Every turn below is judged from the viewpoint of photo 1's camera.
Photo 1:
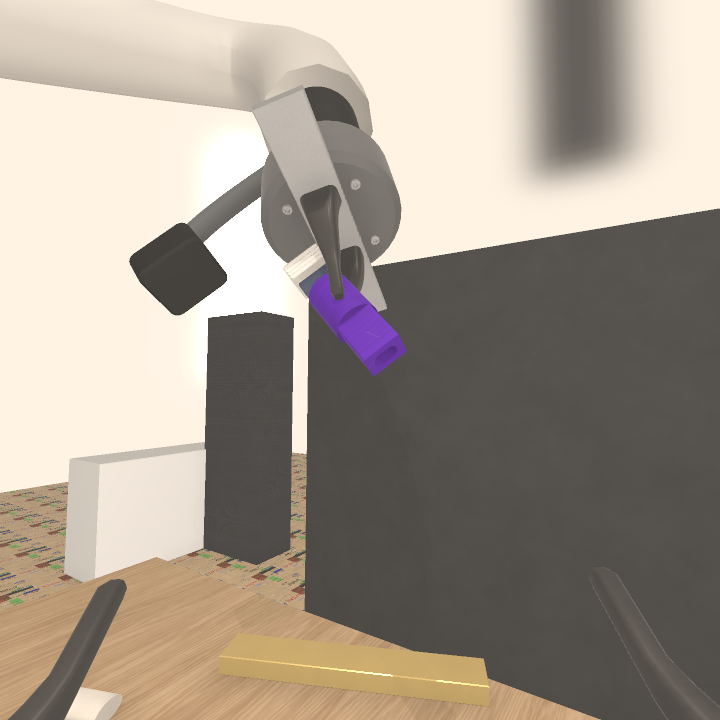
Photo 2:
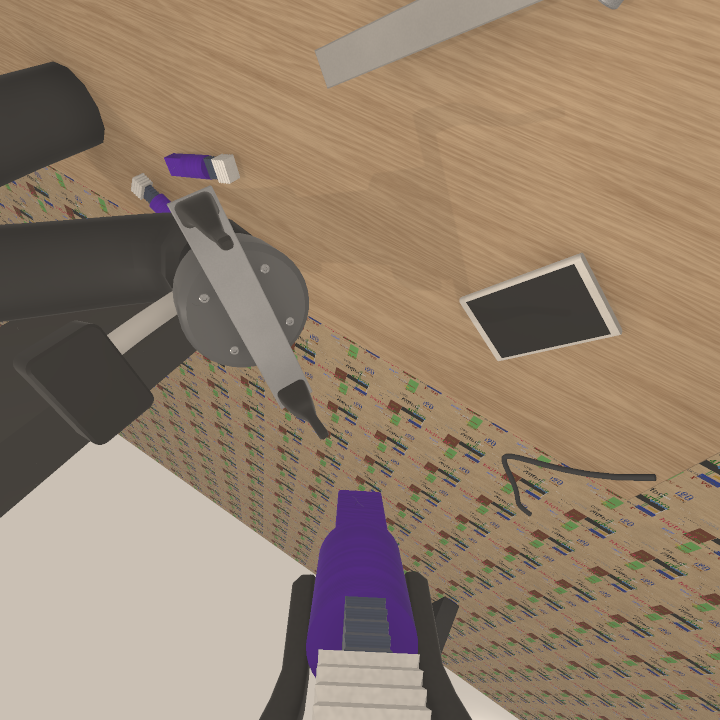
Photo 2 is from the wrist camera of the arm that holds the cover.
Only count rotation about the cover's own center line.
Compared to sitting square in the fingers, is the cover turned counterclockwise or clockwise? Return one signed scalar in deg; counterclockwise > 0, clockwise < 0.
5
